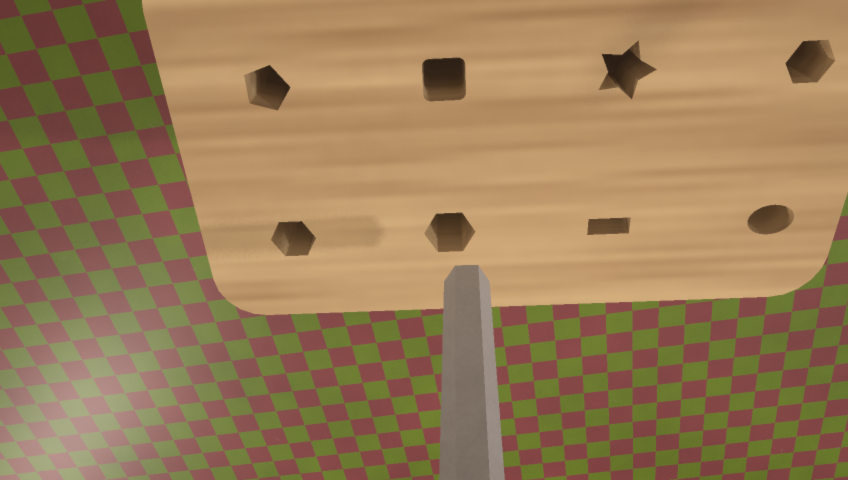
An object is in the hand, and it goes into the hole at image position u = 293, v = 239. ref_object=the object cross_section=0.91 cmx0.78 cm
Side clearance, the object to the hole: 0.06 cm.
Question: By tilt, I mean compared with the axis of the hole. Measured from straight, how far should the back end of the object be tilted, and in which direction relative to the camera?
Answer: 2°, toward the camera
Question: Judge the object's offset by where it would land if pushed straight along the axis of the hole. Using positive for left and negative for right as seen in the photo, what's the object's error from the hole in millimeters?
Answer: -38 mm
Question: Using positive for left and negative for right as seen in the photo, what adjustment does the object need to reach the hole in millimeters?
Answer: +38 mm
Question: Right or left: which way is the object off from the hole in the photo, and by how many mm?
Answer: Right, 38 mm
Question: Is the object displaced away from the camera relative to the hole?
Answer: No
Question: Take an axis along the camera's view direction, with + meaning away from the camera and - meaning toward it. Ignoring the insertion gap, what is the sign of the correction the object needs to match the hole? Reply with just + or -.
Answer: +
